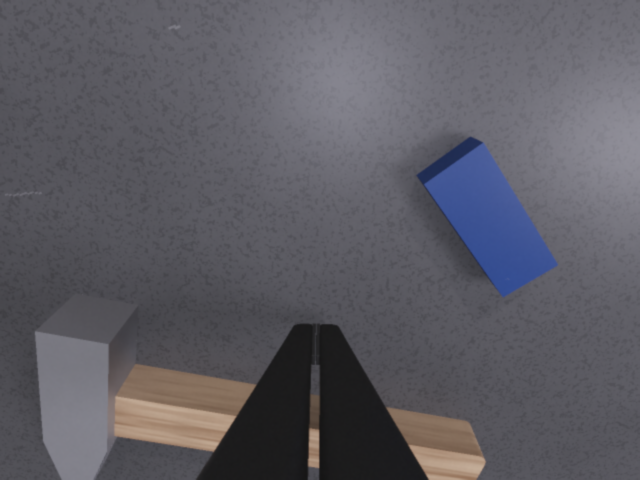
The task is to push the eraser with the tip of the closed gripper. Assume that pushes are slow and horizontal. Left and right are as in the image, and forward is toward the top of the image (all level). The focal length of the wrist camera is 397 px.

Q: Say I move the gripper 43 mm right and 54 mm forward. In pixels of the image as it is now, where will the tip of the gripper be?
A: (449, 187)

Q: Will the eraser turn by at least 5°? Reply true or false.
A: true

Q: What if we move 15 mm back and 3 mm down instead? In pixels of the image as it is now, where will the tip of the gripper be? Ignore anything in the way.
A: (316, 355)

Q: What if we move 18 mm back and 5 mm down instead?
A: (316, 356)

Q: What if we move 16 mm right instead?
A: (358, 327)

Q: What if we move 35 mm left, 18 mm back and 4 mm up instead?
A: (223, 372)
